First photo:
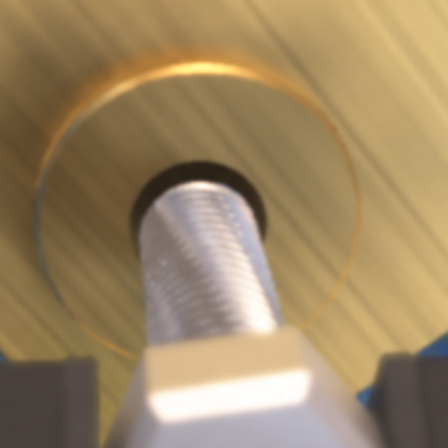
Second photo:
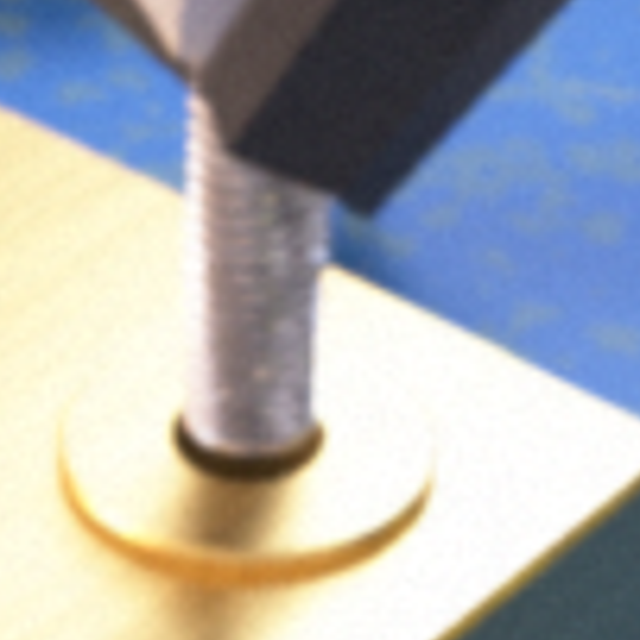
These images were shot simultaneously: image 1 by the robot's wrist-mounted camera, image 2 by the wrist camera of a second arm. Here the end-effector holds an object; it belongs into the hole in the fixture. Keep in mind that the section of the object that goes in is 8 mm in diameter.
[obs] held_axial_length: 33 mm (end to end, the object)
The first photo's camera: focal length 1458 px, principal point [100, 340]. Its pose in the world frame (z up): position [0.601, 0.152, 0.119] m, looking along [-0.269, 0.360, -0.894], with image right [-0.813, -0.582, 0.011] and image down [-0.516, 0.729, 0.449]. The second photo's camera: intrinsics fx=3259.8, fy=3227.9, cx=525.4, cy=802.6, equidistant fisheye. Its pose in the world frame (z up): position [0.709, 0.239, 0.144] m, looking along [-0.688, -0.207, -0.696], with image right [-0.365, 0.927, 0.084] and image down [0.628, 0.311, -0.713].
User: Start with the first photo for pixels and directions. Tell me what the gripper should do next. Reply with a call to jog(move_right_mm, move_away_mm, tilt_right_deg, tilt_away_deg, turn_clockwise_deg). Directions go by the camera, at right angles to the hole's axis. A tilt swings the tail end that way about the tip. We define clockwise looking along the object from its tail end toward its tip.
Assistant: jog(0.1, -0.1, 0, 0, 0)
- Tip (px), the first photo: [197, 235]
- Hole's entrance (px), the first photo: [197, 226]
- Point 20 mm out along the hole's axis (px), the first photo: [223, 362]
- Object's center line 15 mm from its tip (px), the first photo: [215, 336]
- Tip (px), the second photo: [250, 415]
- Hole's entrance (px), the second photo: [248, 434]
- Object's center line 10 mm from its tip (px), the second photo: [256, 274]
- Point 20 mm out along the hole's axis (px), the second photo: [259, 146]
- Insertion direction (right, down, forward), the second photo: [-0.08, 0.71, 0.70]
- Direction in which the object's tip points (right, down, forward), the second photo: [-0.09, 0.71, 0.70]
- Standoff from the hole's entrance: 1 mm
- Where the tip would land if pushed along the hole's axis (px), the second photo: [249, 435]
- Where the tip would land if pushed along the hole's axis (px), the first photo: [196, 227]
